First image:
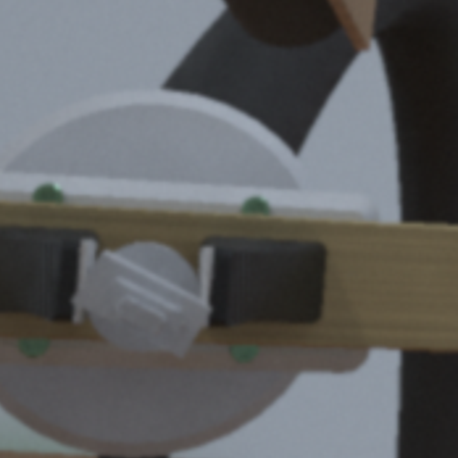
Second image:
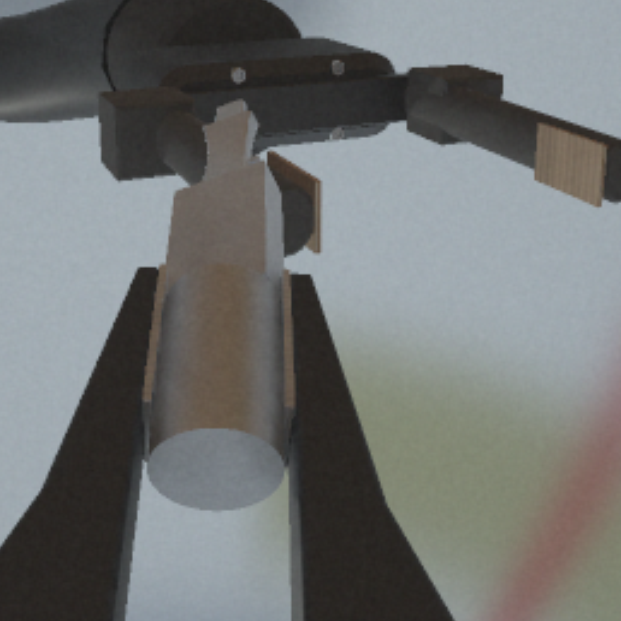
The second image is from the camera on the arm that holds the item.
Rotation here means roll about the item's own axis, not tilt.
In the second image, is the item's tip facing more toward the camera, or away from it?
Away
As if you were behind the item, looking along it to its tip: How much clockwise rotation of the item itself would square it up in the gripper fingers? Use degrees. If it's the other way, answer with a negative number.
26
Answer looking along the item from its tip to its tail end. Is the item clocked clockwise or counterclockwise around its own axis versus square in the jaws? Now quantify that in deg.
Clockwise, 26 deg
